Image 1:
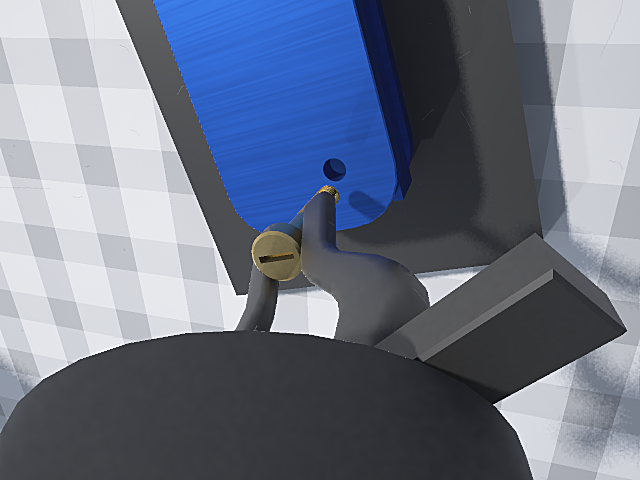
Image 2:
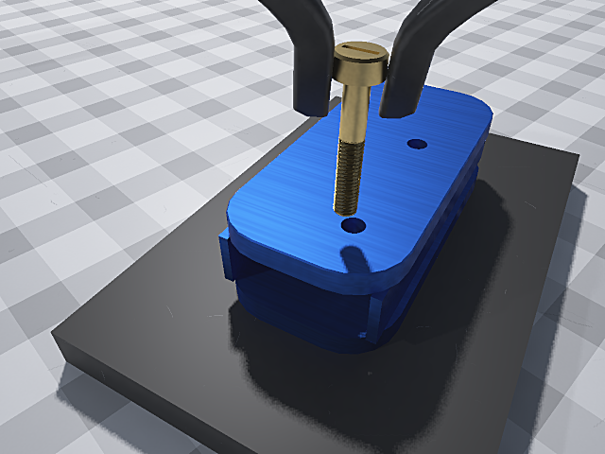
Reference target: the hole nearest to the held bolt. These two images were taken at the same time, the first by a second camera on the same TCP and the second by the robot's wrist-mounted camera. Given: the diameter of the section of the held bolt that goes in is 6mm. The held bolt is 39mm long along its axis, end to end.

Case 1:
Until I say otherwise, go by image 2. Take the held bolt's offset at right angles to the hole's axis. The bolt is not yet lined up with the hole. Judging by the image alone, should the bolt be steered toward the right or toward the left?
Toward the right
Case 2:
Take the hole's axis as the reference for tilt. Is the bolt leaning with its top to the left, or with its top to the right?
Top to the right
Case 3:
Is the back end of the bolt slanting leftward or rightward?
It slants rightward.
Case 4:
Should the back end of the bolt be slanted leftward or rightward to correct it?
It should be slanted leftward.
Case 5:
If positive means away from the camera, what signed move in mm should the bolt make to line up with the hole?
+3.9 mm
